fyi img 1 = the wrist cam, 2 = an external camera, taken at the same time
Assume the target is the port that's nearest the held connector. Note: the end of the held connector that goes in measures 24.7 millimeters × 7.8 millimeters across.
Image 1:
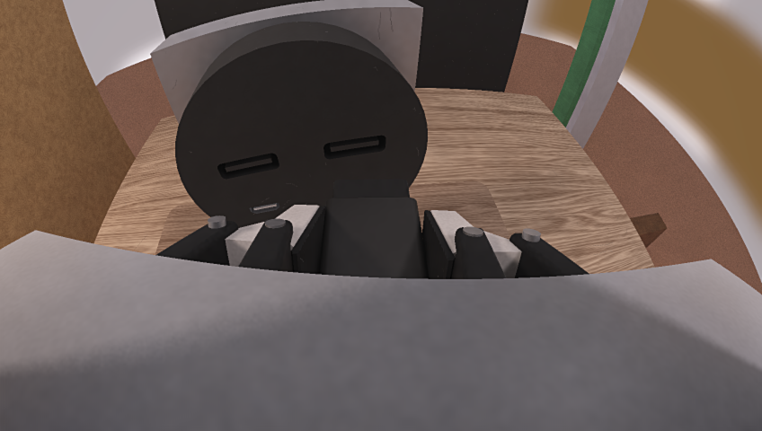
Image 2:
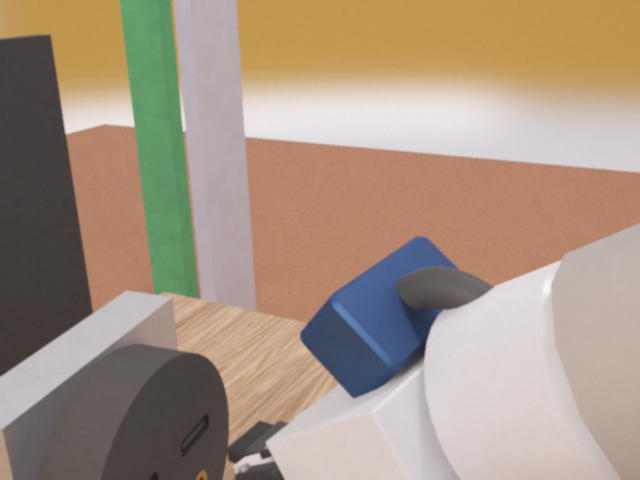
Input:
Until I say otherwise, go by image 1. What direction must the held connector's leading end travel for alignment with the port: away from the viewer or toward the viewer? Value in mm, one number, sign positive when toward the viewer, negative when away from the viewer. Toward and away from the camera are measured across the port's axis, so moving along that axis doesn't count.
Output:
-2.3

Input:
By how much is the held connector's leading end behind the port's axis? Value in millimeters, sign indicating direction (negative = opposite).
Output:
-2.3

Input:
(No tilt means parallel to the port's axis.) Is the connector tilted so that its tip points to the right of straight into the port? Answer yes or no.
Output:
yes

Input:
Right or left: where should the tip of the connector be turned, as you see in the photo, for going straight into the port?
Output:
left

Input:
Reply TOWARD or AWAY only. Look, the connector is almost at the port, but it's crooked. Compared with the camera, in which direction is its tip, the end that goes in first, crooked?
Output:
AWAY

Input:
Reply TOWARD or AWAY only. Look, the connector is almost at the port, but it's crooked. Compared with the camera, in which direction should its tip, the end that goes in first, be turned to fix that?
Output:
TOWARD

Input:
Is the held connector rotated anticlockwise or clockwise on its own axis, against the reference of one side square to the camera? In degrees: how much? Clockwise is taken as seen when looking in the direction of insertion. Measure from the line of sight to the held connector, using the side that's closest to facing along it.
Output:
2° clockwise

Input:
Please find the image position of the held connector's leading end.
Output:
x=370, y=187

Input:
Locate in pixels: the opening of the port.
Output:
x=355, y=147

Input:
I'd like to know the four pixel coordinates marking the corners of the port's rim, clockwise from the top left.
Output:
x=322, y=143, x=386, y=134, x=385, y=150, x=325, y=160

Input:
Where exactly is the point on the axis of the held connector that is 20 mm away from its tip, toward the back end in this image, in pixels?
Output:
x=372, y=235

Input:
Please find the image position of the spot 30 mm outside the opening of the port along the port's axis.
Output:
x=373, y=202

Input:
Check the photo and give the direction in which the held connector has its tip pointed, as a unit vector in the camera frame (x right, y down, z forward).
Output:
[-0.01, -0.76, 0.65]

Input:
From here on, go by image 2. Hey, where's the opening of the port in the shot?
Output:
x=195, y=434

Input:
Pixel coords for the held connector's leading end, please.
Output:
x=244, y=440

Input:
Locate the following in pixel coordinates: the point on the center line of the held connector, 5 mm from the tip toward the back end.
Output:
x=253, y=443

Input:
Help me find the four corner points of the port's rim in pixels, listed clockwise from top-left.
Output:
x=208, y=411, x=209, y=426, x=182, y=459, x=180, y=443

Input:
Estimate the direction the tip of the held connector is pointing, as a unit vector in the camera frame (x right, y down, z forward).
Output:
[-0.84, -0.12, 0.53]

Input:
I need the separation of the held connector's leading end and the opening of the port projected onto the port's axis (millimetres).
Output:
25.1

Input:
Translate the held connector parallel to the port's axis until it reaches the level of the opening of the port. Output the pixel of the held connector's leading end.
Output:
x=195, y=429

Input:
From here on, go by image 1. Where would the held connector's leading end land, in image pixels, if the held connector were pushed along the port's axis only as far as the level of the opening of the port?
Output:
x=355, y=142

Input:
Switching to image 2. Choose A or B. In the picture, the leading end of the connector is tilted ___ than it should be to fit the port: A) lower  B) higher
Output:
B

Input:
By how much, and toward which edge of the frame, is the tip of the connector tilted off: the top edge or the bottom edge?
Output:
6° toward the top edge

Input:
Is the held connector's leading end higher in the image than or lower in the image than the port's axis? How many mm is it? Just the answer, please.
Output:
2.0 mm higher

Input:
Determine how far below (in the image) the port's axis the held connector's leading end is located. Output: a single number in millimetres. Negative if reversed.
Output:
-2.0
